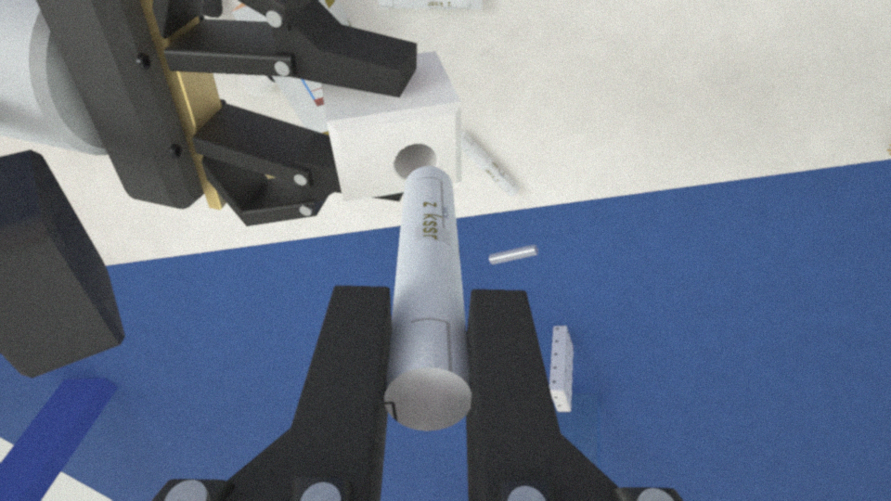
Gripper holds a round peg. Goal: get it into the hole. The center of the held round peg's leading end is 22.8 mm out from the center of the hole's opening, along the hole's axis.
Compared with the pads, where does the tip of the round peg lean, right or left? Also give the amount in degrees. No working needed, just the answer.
1 degree left

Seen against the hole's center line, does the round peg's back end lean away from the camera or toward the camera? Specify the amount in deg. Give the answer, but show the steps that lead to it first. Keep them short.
Tip at [428, 188]
50 mm back along its center line: [428, 292]
If it were straight, that would be at [477, 330]
The difference has a component of 41.3 px toward the camera
At about 3.0 px/mm, that's 41.3 / 3.0 = 13.8 mm
Its back end leans asin(13.8 / 50) = 16° that way, so its tip points away from the camera
Final answer: 16 degrees toward

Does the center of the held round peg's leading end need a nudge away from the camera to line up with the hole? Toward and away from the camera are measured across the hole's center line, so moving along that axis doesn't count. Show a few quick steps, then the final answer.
Tip at [428, 188], hole at [416, 163]
Gap along the axis ≈ 22.8 mm
Pushed straight in, it lands at [413, 144]
Its miss has a component of 19.0 px toward the camera
Scale that way ≈ 2.67 px/mm
Offset = 19.0 / 2.67 = 7.1 mm
Final answer: yes
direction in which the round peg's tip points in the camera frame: [-0.03, -0.51, 0.86]
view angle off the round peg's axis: 24 degrees
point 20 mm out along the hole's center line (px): [429, 202]
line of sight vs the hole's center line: 36 degrees
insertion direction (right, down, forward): [-0.23, -0.68, 0.70]
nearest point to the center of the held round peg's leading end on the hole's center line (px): [431, 208]
